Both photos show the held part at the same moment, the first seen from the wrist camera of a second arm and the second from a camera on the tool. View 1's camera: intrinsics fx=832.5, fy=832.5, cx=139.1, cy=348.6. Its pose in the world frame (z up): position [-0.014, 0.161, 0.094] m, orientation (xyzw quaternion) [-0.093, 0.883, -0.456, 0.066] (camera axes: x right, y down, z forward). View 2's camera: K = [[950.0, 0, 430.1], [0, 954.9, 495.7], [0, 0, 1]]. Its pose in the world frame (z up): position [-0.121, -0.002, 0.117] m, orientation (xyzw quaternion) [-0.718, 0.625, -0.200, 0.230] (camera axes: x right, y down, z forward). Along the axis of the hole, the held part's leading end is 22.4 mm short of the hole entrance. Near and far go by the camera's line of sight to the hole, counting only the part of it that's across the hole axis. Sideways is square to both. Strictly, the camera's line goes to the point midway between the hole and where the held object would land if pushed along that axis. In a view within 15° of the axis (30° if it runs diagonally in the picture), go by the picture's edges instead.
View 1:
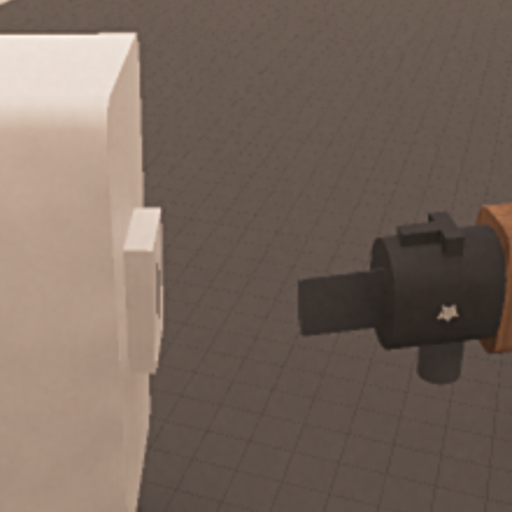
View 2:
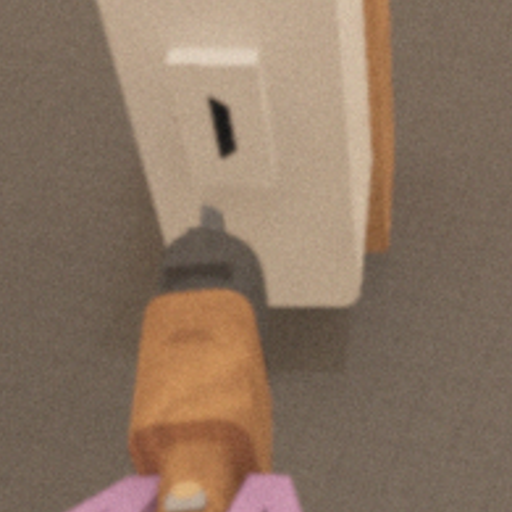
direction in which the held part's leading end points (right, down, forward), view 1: [-0.99, 0.12, 0.05]
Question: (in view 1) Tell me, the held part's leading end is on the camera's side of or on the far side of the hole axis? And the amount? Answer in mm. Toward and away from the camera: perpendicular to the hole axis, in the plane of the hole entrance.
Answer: 3 mm to the far side
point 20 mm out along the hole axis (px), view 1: (285, 295)
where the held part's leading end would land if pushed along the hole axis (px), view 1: (159, 300)
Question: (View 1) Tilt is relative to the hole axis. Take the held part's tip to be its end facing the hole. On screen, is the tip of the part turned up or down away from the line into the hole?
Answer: down
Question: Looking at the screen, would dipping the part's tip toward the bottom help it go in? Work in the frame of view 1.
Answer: No
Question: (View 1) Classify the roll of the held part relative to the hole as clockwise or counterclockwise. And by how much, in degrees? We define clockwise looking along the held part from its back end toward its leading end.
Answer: 1 deg counterclockwise
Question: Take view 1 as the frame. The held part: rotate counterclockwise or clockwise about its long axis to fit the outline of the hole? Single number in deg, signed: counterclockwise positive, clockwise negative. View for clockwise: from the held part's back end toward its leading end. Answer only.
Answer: -1
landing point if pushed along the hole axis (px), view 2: (238, 144)
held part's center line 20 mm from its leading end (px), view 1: (425, 289)
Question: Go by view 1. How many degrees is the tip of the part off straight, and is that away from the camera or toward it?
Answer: 4°, toward the camera
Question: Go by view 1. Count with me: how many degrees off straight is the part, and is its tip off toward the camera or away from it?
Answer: 4 degrees, toward the camera.
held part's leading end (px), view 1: (299, 304)
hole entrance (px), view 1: (158, 291)
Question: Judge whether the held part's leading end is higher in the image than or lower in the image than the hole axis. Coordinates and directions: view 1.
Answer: lower
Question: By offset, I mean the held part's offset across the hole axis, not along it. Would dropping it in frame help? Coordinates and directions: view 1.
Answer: No
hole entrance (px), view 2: (223, 128)
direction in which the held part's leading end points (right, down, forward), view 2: [-0.12, -0.75, 0.65]
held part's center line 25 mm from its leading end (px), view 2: (212, 340)
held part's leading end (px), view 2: (217, 233)
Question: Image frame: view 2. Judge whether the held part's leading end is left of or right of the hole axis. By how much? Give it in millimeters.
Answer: 3 mm right
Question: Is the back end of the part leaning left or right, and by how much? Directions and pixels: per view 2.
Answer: Right, 5°
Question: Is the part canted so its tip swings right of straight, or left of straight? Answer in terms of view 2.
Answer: Left
